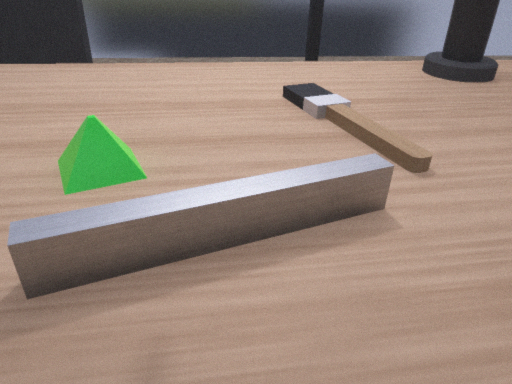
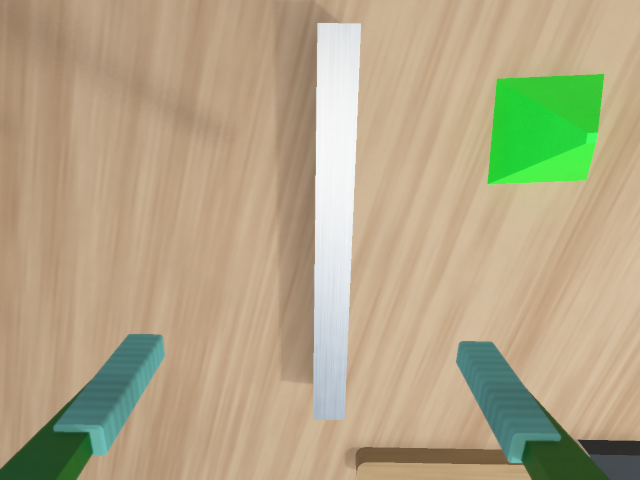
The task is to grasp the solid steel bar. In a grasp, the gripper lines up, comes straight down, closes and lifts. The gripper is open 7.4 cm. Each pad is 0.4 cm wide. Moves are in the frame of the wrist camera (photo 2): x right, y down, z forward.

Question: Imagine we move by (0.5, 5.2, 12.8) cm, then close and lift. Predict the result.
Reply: It swings in the fingers, since they grip too far from its center of mass.

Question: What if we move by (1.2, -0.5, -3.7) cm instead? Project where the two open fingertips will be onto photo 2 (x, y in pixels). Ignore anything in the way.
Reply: (153, 376) and (607, 385)

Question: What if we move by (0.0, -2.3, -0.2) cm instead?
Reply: (161, 254) and (459, 261)
